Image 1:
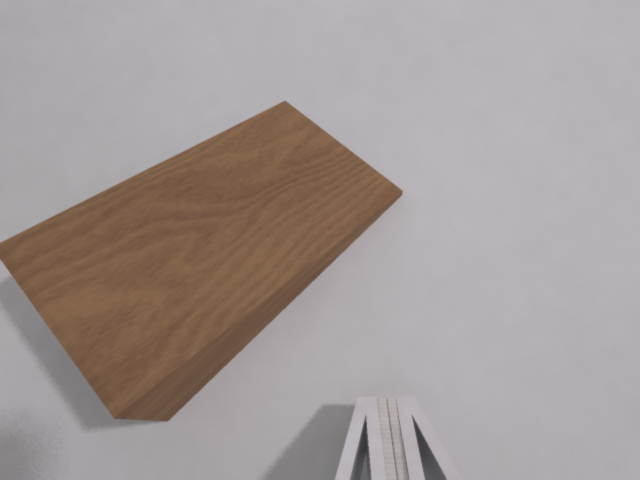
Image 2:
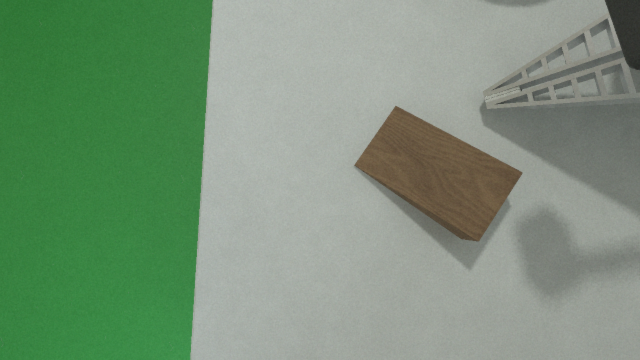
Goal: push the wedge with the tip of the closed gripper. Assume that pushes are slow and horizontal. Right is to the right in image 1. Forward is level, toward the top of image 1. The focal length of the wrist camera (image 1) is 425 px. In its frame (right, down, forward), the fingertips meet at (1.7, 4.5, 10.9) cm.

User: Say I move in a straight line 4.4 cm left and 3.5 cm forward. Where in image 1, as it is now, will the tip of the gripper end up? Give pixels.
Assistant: (228, 286)

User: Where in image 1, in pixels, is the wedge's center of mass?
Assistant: (194, 254)

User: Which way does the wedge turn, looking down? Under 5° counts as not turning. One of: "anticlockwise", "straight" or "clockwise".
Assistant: straight

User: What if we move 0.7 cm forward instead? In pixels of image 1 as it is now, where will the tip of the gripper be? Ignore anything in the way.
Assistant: (383, 385)
